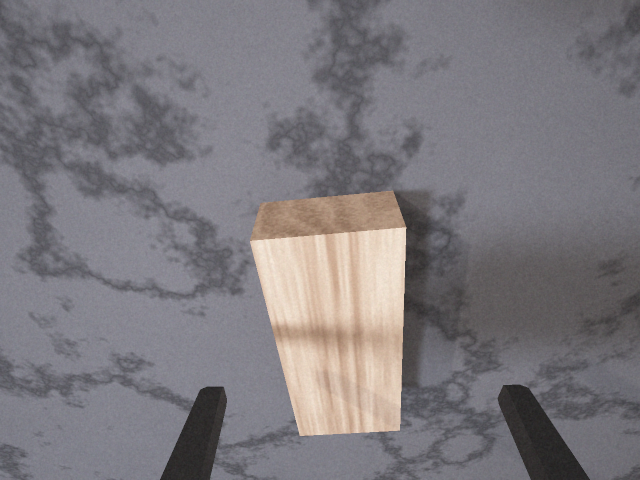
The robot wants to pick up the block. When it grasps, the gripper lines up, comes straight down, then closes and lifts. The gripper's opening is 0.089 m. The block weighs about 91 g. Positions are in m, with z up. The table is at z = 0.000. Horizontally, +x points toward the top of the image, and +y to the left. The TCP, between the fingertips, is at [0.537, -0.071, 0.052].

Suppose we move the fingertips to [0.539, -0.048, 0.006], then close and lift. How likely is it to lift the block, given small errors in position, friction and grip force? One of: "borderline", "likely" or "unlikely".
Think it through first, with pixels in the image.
Open fingertips: [193, 291] and [402, 289]
Their height above the table: 0.006 m
Way in: clear.
The fingers overlap it by 0.020 m from their tips.
Width at the pads: 0.052 m
Once gripped, the pads press on it about 10° from head-on.
Weight: about 91 g
Center of mass: [339, 331], 0.018 m horizontally from the middle of where it's gripped
The pads can hold that.
Answer: likely

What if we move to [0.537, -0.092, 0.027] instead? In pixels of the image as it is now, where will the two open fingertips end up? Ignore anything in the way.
[294, 333] and [529, 332]
